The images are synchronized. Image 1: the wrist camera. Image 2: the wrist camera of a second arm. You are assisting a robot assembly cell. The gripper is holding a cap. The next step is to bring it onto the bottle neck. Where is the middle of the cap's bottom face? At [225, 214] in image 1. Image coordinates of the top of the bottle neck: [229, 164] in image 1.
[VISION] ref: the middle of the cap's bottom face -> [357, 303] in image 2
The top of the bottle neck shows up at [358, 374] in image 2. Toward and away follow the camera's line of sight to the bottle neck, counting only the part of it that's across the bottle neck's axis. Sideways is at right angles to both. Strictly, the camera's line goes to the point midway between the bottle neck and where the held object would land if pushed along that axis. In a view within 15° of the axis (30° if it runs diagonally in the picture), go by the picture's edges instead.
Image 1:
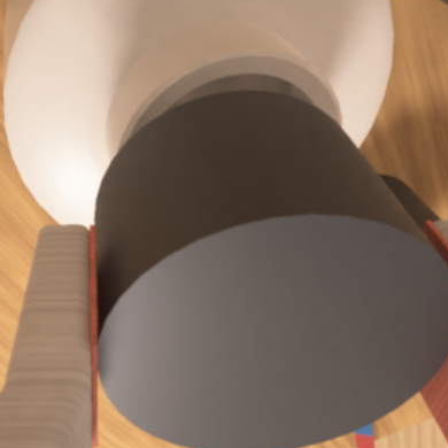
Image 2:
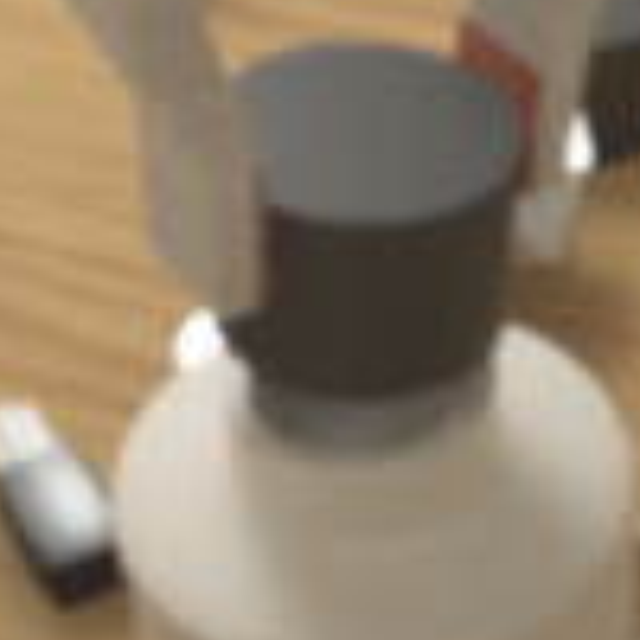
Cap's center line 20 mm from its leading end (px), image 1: [252, 298]
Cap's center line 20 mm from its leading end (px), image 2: [360, 189]
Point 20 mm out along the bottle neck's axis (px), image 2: [347, 268]
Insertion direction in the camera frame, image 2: [-0.04, 0.83, 0.56]
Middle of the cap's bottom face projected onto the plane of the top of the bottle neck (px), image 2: [363, 352]
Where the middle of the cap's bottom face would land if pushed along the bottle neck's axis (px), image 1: [209, 182]
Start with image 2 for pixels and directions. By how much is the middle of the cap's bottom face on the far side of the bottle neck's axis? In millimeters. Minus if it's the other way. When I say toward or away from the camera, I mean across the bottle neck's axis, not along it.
4.7
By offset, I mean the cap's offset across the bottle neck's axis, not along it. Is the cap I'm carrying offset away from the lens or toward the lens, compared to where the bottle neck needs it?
It's offset away from the lens.
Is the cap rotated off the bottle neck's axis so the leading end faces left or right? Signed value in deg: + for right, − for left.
-6
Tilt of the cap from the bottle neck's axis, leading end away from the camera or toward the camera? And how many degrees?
2 deg toward
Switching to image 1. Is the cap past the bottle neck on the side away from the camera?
Yes
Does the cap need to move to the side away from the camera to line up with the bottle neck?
No
